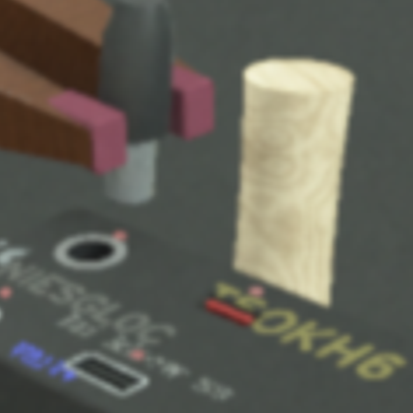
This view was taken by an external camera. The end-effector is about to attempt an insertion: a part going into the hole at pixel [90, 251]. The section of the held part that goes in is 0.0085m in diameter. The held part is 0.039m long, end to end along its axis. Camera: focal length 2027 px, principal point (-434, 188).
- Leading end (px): (127, 199)
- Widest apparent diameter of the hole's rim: 51 px
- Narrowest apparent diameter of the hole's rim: 23 px
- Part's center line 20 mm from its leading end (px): (134, 98)
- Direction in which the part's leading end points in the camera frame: [0.05, 0.91, 0.41]
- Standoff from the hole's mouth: 7 mm
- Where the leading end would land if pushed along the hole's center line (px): (129, 231)
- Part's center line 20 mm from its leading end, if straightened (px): (122, 100)
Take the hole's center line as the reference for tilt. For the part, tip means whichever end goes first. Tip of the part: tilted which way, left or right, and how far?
6° to the left
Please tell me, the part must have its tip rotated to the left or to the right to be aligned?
To the right.
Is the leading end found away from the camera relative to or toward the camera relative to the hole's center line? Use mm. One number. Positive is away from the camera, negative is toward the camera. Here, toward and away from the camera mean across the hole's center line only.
7
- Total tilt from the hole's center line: 7 degrees
